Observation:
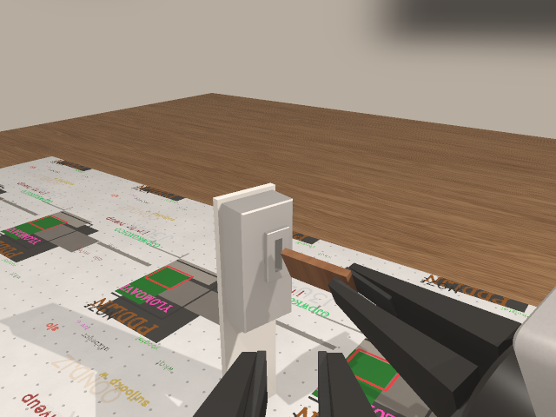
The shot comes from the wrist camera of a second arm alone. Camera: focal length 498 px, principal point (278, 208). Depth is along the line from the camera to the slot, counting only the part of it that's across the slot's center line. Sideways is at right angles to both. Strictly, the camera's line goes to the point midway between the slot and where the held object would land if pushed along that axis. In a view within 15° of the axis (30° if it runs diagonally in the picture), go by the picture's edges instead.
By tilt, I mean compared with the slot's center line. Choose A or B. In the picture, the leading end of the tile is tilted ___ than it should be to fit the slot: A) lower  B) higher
A

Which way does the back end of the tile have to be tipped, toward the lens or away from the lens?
Toward the lens

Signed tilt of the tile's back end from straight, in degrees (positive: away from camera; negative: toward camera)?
+5.3°

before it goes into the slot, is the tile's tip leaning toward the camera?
yes

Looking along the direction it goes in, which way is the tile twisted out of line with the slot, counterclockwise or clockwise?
It's twisted 24.5° counterclockwise out of line.

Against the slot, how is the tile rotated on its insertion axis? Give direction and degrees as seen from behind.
Anticlockwise 24.5°

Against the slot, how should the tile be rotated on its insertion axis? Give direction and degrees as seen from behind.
Clockwise 24.5°

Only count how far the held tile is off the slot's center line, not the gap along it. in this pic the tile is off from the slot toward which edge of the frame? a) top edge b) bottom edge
b
